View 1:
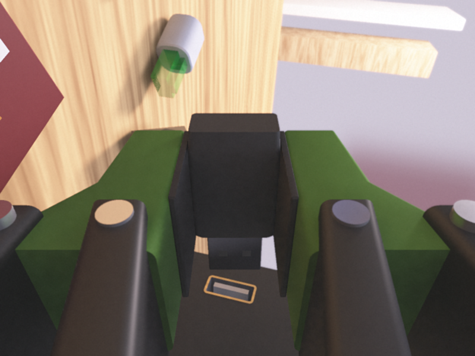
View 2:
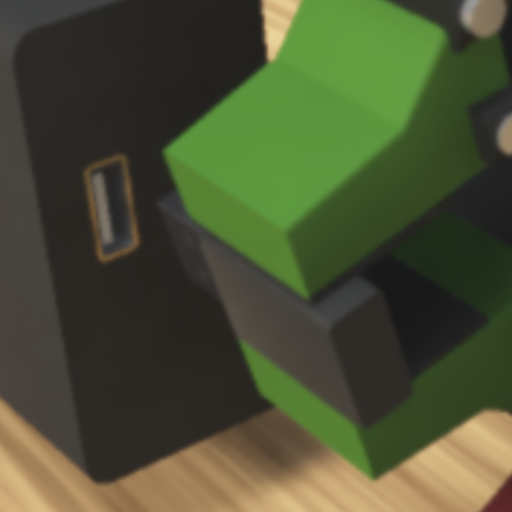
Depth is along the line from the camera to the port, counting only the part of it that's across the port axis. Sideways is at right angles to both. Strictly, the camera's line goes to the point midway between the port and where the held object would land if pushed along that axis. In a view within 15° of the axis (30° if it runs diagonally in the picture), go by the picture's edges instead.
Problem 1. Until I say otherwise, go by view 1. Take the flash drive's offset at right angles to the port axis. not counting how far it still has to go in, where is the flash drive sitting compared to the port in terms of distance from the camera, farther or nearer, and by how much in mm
nearer, 3 mm
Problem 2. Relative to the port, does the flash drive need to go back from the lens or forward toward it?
Back from the lens, 3 mm.
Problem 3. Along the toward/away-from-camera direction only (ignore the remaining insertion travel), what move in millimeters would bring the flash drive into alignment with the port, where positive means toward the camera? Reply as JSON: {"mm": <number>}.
{"mm": -3}
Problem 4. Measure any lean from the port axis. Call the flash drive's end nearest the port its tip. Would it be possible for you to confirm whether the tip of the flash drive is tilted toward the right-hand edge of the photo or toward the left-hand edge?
It is tilted toward the right-hand edge.
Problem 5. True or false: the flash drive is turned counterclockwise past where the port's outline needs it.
True
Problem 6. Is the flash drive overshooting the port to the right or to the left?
right
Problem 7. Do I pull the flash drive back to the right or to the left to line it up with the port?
left
